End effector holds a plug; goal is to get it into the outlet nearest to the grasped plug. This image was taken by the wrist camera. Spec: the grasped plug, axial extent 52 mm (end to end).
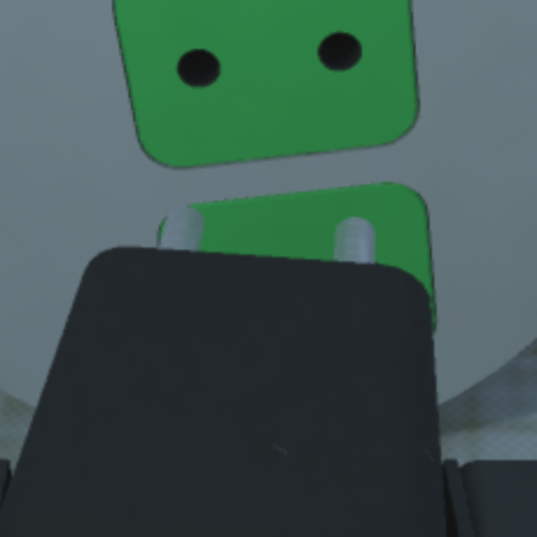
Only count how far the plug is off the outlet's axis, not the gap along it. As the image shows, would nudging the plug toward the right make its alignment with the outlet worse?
No
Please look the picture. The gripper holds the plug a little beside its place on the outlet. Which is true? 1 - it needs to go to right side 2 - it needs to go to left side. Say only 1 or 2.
1
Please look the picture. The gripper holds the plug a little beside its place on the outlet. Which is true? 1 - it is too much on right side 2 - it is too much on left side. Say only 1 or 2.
2
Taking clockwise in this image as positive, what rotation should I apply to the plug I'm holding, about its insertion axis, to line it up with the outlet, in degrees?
-8°
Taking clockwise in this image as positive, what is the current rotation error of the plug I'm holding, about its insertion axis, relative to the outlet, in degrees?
+8°
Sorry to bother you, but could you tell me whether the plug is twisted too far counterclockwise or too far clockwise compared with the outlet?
Clockwise
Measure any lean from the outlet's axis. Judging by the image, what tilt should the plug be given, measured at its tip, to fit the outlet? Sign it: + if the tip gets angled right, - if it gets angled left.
-6°
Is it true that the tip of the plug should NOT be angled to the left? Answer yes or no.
no
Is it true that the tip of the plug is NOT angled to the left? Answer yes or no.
yes
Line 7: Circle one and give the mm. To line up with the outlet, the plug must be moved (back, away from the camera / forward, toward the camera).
Forward, toward the camera, 5 mm
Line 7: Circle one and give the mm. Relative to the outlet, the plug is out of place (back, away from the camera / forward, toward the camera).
Back, away from the camera, 5 mm
